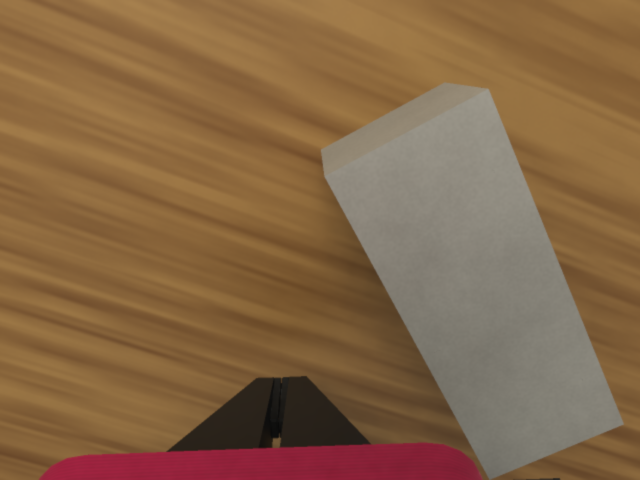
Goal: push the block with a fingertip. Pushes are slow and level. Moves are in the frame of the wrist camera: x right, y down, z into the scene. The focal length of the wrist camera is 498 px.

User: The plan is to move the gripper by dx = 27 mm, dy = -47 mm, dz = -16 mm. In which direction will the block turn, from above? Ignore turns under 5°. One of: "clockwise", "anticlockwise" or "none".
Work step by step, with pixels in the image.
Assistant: The push goes from (282, 385) to (390, 206).
In the image, it goes mostly up.
The center of mass is at (467, 282). Projected to the push's height, it's at (462, 275).
The push's line passes left of the center of mass.
Pushing up, left of the center of mass, turns it clockwise.
Answer: clockwise

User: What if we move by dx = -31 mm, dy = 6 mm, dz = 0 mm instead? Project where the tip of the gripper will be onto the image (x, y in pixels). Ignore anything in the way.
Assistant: (168, 408)

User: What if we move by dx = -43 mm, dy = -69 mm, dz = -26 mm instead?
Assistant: (75, 100)
